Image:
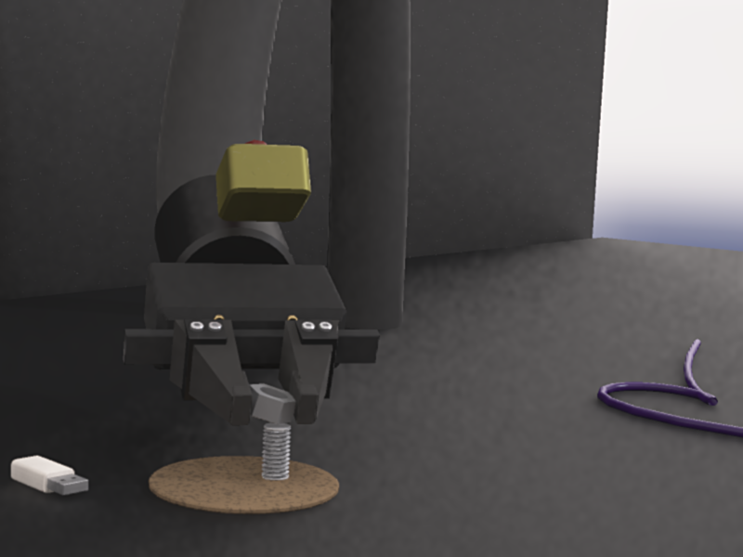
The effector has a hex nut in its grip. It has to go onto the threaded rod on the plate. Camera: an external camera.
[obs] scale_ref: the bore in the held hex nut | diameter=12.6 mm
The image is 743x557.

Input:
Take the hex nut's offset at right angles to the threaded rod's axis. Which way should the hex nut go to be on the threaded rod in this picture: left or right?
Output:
right
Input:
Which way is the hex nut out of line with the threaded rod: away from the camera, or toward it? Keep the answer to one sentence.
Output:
It is out of line away from the camera.
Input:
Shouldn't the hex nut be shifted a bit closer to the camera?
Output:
Yes
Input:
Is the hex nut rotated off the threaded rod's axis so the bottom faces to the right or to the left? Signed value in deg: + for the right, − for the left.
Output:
-16.0
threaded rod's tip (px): [277, 425]
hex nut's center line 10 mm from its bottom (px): [273, 393]
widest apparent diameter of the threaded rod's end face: 27 px
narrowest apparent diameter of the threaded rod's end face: 6 px
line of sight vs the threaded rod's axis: 76.5 degrees
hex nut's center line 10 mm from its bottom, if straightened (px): [267, 392]
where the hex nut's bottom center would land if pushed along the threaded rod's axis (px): [266, 422]
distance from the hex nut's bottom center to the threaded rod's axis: 7 mm
